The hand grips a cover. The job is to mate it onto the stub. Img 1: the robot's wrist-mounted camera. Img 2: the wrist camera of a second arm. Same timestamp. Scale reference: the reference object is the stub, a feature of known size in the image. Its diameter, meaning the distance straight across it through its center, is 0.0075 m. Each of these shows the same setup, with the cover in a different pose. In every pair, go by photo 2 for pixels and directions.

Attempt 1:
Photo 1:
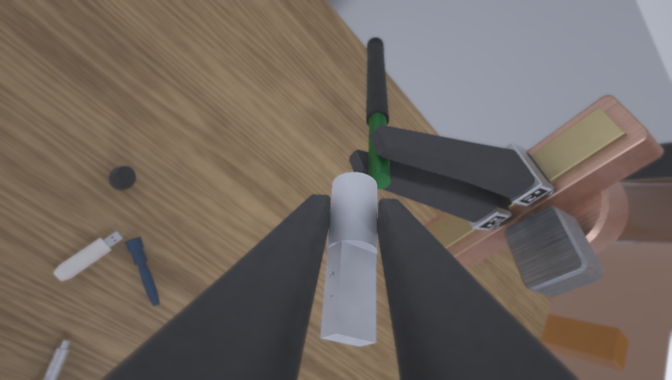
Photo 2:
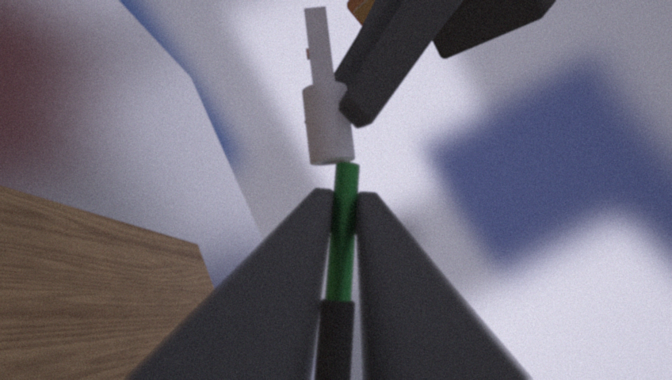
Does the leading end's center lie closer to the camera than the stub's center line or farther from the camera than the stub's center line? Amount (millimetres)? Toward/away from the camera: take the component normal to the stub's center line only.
7 mm farther
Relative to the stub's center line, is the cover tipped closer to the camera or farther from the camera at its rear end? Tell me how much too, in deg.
8° closer

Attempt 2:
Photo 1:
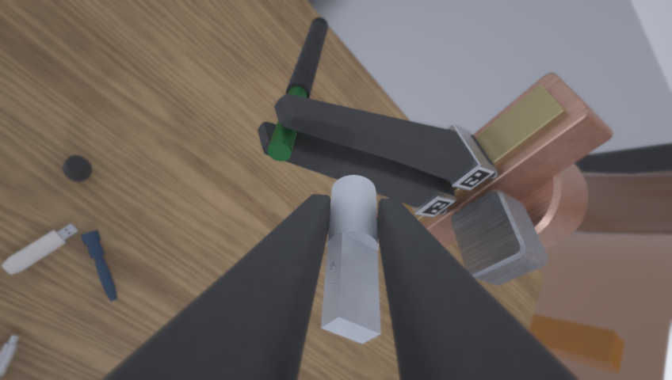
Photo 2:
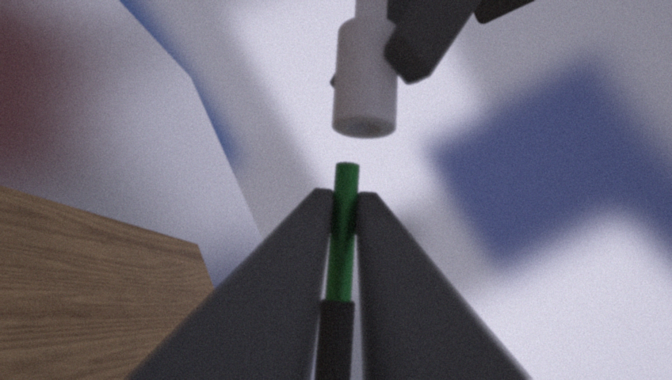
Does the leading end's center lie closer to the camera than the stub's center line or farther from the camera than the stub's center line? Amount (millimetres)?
28 mm closer
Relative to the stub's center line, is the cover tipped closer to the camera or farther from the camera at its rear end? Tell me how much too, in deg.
2° closer
